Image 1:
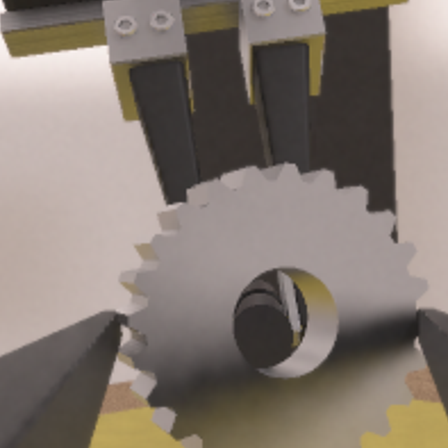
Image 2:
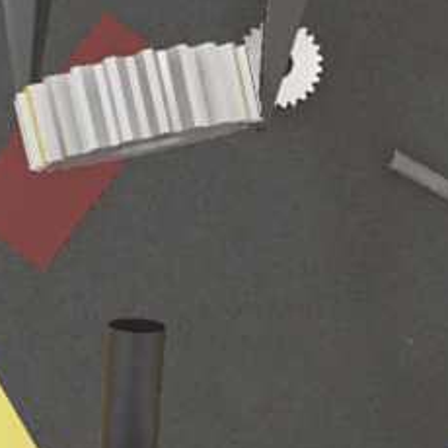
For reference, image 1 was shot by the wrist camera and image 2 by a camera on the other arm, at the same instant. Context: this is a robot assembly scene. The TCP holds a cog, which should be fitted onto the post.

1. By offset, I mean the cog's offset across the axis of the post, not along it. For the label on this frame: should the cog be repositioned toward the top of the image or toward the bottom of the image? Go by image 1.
Bottom
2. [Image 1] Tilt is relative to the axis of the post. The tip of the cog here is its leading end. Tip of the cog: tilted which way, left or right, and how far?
17° to the left
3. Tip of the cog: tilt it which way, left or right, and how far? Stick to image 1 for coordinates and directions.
17° to the right
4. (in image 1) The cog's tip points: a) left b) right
a
